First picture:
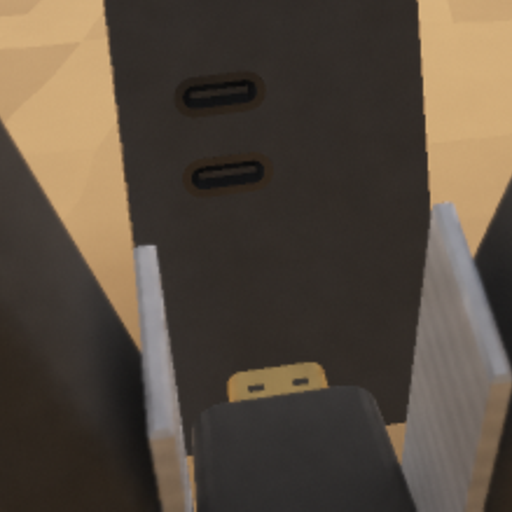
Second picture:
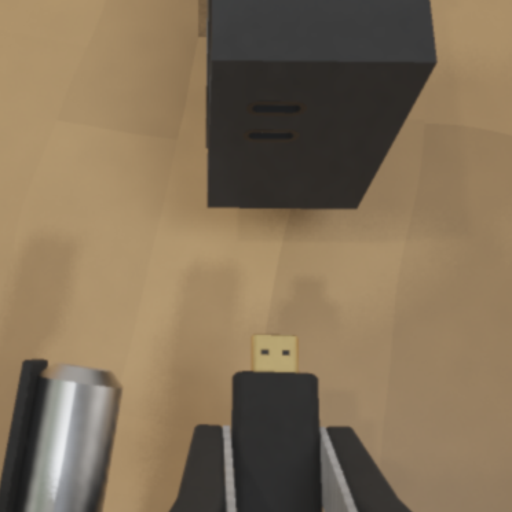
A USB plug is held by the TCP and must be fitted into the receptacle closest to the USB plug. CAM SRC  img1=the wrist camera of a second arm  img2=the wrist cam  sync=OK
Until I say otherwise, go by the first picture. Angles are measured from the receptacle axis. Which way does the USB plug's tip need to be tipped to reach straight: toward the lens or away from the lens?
Toward the lens, by 4°.

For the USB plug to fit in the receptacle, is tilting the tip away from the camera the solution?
No

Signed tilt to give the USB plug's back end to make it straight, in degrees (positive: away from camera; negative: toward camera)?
+4°

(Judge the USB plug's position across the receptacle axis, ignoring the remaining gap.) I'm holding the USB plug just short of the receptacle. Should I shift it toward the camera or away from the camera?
I should shift it toward the camera.

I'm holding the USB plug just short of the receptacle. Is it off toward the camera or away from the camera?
It's off away from the camera.

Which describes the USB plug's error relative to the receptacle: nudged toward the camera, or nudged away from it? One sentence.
It's nudged away from the camera.
